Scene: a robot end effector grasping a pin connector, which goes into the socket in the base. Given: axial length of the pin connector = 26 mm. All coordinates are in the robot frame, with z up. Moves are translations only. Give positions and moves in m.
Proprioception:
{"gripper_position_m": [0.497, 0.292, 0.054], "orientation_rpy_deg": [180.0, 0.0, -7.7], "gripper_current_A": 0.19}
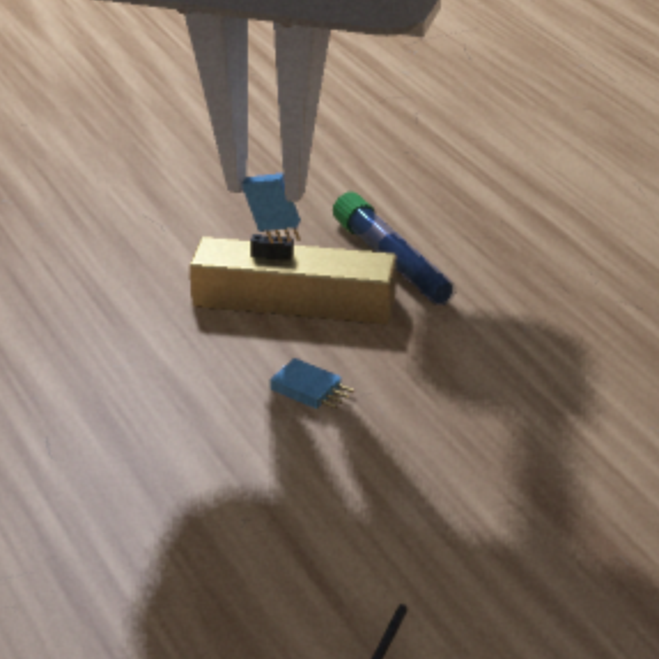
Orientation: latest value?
[180.0, 0.0, -7.7]
